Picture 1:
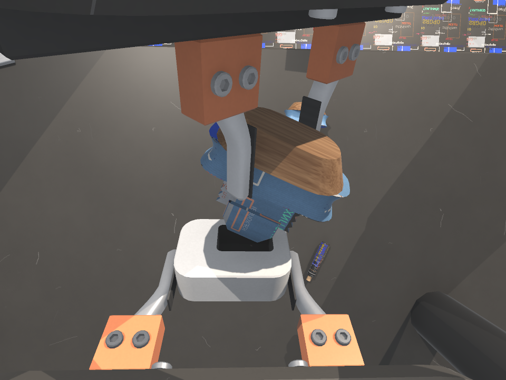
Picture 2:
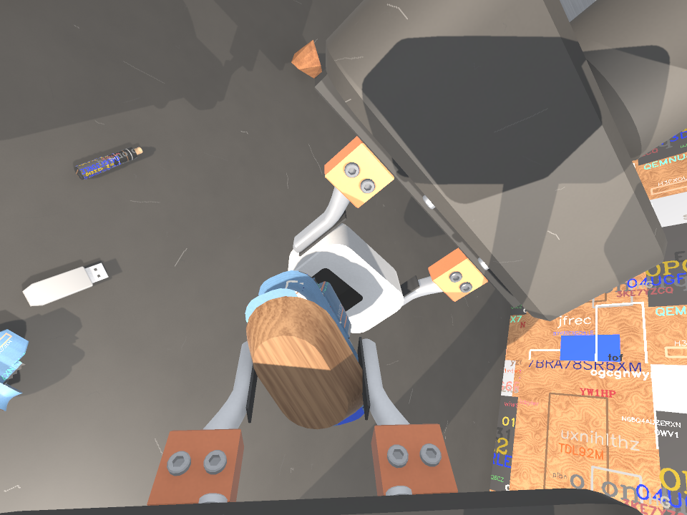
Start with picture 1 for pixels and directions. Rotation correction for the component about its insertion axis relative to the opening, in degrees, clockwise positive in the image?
-15.1

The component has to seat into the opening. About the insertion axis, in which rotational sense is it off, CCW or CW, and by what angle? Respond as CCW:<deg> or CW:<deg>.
CW:15.1

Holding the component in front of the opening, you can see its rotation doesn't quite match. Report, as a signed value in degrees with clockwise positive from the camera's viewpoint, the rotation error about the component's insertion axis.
+15.1 degrees

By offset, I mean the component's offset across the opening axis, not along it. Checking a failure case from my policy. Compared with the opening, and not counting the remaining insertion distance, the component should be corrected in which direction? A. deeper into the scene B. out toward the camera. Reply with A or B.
B

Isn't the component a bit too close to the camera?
No

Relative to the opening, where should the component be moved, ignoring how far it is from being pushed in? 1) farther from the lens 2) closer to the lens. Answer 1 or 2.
2

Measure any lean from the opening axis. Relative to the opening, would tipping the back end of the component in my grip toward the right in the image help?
No

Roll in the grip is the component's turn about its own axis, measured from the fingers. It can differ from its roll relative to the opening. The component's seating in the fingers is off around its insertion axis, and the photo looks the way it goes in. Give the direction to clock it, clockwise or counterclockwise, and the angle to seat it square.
clockwise, 29.2°
